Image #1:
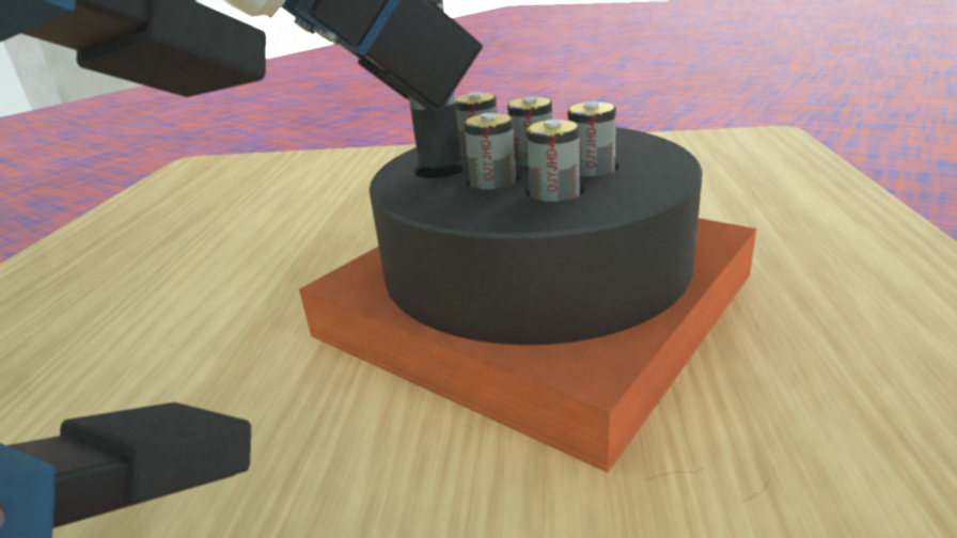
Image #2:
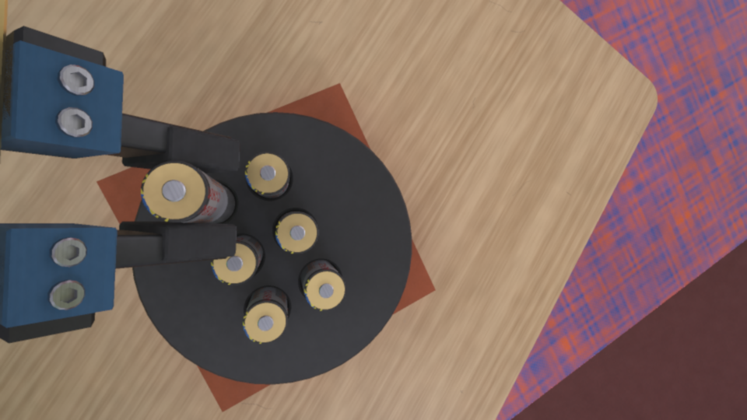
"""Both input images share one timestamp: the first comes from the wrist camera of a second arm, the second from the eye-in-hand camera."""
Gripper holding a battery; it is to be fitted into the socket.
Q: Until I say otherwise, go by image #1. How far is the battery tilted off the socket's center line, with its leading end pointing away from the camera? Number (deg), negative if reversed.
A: -2

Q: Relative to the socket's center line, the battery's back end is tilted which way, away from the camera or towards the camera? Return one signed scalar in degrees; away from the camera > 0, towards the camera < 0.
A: 2
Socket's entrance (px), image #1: [438, 169]
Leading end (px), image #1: [440, 161]
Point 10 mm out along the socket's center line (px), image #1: [435, 139]
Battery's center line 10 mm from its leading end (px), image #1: [436, 131]
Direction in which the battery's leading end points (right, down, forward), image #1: [0.10, 0.89, 0.44]
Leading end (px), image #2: [214, 203]
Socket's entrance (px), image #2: [213, 203]
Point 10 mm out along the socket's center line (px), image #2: [208, 202]
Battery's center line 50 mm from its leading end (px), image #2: [174, 191]
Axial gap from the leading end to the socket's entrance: 0.0024 m
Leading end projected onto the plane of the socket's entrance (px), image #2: [215, 203]
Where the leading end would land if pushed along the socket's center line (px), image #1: [440, 168]
